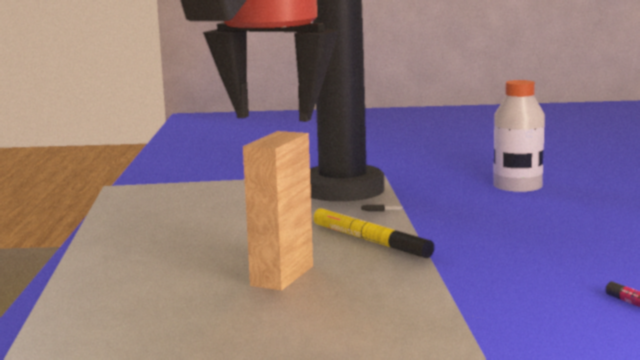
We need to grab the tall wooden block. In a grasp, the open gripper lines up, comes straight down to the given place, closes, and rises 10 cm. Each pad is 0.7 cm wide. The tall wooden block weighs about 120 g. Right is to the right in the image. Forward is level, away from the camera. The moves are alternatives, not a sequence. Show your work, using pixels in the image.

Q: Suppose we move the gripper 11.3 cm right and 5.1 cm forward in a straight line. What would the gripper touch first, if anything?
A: Path of the gripper's tip: (273, 118) to (411, 103)
Height above the table: 13.3 cm to 13.3 cm
Nothing is in the way.
Answer: Nothing

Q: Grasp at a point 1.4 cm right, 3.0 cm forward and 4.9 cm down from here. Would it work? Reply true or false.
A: Open fingertips: (269, 167) and (321, 171)
Their height above the table: 8.4 cm
Way in: clear.
The fingers overlap it by 3.1 cm from their tips.
Width at the pads: 2.8 cm
Once gripped, the pads press on it head-on.
Weight: about 120 g
Center of mass: (279, 208), 2.8 cm horizontally from the middle of where it's gripped
The pads can hold that.
Answer: true

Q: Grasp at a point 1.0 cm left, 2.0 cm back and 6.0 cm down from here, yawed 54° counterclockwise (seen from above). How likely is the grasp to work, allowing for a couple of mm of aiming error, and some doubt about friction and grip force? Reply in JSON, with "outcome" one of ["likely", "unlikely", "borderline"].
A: Open fingertips: (235, 205) and (289, 195)
Their height above the table: 7.2 cm
Way in: a finger hits the tall wooden block at (285, 142).
Answer: {"outcome": "unlikely"}

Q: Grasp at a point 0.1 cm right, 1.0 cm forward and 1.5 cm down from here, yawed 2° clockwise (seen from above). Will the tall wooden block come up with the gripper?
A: Open fingertips: (250, 132) and (303, 136)
Their height above the table: 11.8 cm
Way in: clear.
Between the pads: nothing. They close 0.3 cm short of it.
Answer: No

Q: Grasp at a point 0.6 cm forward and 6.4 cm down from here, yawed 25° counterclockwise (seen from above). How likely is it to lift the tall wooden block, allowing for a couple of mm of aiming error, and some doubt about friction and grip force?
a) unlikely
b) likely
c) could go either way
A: Open fingertips: (248, 197) and (306, 195)
Their height above the table: 6.8 cm
Way in: clear.
The fingers overlap it by 4.6 cm from their tips.
Width at the pads: 3.6 cm
Once gripped, the pads press on it about 15° from head-on.
Weight: about 120 g
Center of mass: (279, 208), 0.1 cm horizontally from the middle of where it's gripped
The pads can hold that.
Answer: b
